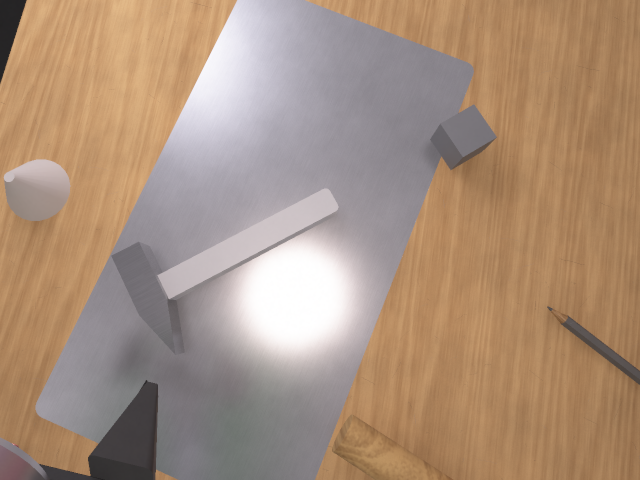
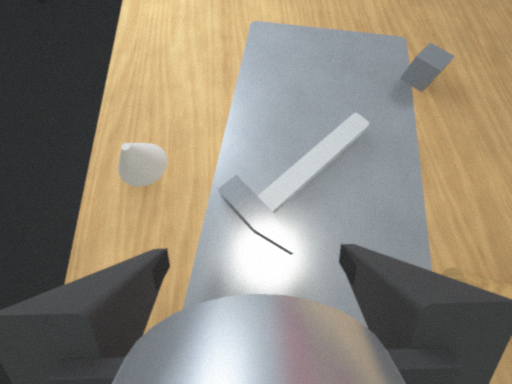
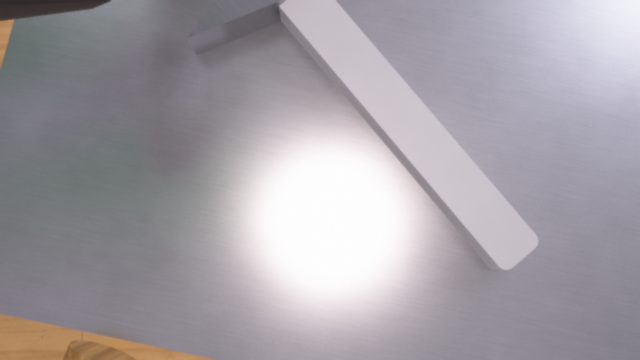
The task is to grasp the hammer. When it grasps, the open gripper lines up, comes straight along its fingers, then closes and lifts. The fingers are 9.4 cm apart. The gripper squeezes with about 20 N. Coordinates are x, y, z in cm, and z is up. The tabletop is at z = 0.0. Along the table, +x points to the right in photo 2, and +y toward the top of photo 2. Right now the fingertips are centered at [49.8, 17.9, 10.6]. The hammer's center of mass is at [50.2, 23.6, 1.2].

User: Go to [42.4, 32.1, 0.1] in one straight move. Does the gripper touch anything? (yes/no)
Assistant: yes
